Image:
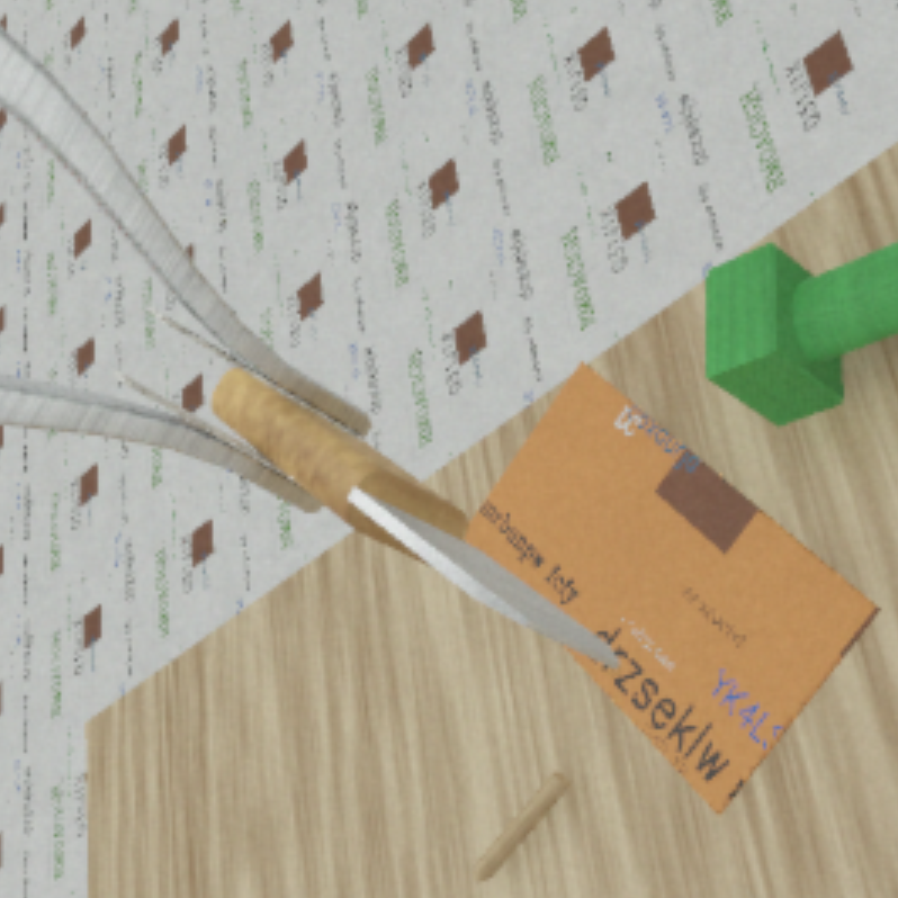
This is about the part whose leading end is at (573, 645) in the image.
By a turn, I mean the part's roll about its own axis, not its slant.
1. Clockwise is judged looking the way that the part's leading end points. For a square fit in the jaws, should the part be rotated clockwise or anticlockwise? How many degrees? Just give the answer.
anticlockwise, 3 degrees
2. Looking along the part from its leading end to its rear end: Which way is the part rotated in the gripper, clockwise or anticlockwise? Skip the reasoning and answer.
anticlockwise
